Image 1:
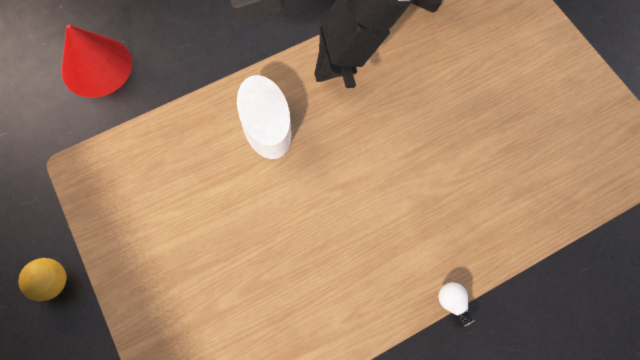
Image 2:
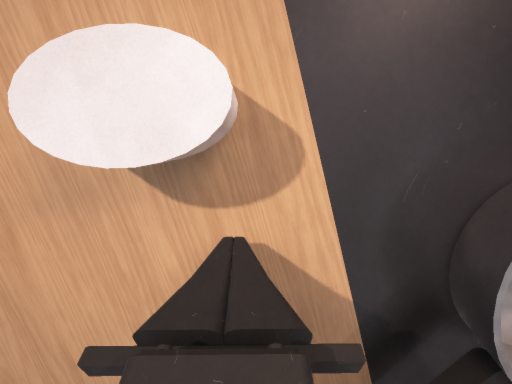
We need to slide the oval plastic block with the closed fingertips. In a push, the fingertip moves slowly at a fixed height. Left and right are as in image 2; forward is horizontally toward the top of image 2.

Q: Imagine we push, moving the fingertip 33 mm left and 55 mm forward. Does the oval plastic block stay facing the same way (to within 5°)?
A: Yes.

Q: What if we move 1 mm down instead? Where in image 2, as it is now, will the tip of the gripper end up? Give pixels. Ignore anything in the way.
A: (234, 239)

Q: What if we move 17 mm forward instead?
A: (233, 209)

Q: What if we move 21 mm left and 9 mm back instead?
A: (195, 257)

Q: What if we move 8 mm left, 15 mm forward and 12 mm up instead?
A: (213, 220)
